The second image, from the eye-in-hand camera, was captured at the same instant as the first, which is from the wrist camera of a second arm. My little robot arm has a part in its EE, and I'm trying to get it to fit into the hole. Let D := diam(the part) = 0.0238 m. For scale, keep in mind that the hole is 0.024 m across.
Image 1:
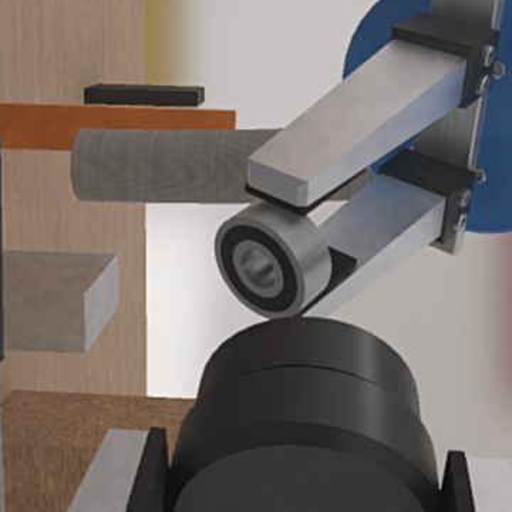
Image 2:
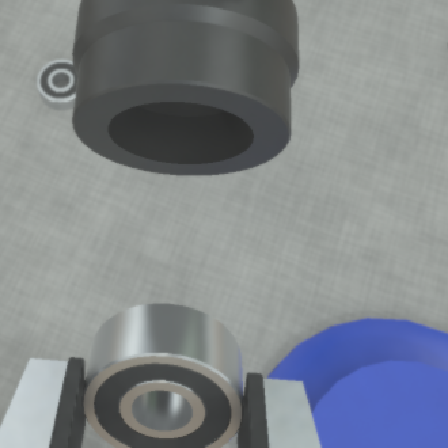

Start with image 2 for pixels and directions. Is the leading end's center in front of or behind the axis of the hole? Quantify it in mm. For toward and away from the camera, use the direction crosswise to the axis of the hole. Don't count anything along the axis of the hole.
Behind, 11.8 mm

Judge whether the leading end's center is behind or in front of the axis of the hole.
Behind

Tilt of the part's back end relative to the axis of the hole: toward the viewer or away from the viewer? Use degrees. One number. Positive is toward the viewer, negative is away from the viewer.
33

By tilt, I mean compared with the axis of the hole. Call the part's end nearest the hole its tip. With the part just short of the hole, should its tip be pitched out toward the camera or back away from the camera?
Out toward the camera
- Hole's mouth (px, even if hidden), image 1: [307, 398]
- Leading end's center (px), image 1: [257, 269]
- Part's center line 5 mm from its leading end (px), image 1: [272, 257]
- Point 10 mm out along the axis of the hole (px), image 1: [310, 354]
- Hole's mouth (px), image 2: [180, 135]
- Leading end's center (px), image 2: [165, 358]
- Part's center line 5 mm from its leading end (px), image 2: [163, 385]
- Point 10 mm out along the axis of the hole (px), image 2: [176, 192]
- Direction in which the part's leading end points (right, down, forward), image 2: [0.08, -0.49, 0.87]
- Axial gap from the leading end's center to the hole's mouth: 33.4 mm
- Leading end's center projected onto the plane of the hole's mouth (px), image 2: [177, 163]
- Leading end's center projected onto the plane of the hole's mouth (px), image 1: [237, 393]

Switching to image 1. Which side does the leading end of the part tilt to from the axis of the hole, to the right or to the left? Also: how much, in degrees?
Left, 33°
